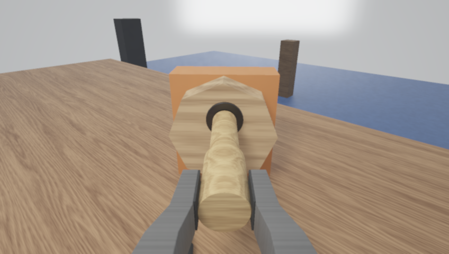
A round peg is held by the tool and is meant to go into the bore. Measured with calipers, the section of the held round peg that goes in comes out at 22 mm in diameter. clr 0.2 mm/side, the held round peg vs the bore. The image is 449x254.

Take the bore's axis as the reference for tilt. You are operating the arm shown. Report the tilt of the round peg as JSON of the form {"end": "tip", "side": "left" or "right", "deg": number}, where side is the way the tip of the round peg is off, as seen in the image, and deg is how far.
{"end": "tip", "side": "left", "deg": 2}
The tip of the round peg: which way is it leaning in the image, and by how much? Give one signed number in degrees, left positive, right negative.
2°
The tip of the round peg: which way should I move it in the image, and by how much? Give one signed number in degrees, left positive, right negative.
-2°
